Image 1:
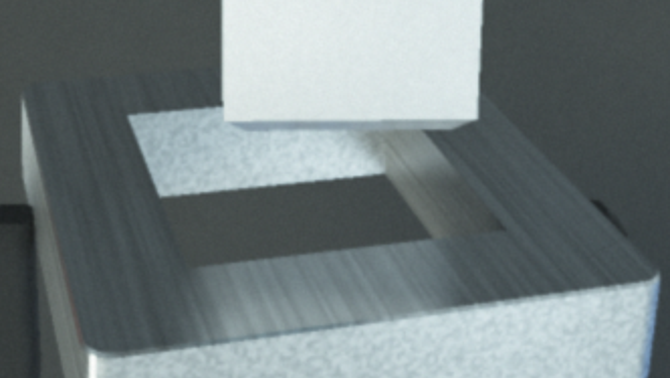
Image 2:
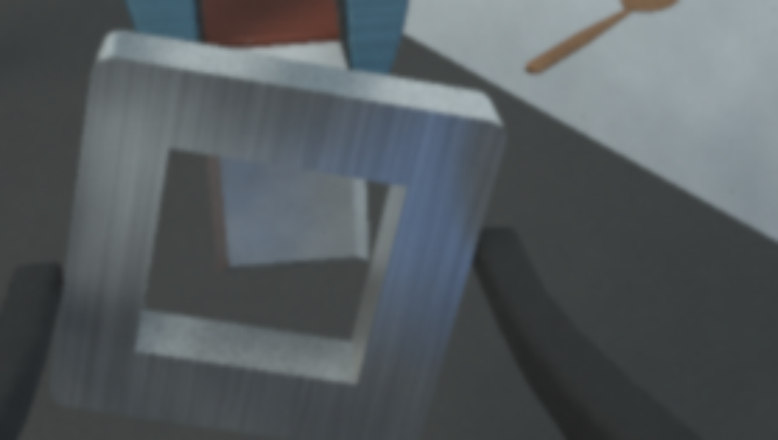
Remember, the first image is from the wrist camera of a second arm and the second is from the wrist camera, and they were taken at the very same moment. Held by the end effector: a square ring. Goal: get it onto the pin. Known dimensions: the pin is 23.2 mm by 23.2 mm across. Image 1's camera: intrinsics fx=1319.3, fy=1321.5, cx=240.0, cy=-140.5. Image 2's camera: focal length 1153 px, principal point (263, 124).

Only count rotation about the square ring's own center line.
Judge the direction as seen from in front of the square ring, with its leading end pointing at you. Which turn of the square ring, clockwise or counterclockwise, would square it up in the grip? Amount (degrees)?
clockwise, 14°
